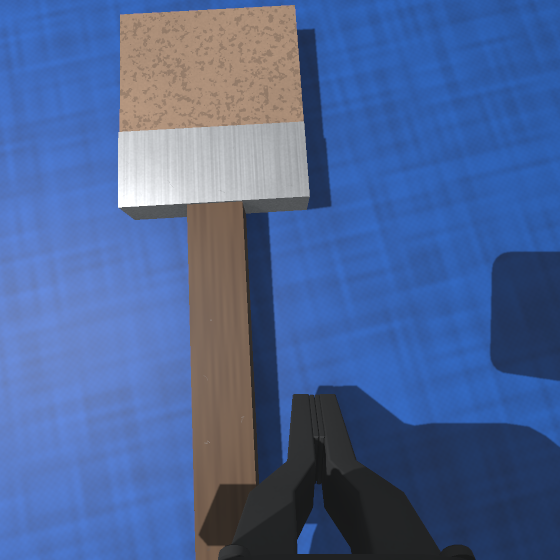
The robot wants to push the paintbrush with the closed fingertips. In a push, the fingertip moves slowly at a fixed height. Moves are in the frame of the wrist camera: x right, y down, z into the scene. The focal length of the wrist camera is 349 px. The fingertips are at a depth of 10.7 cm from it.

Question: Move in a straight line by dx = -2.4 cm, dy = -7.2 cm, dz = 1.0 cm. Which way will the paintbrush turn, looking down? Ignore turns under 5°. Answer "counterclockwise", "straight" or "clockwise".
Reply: straight

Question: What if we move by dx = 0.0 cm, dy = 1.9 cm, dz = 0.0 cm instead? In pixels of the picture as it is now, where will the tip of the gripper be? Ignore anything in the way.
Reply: (312, 478)

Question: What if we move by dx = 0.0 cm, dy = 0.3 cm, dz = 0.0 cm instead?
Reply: (312, 428)
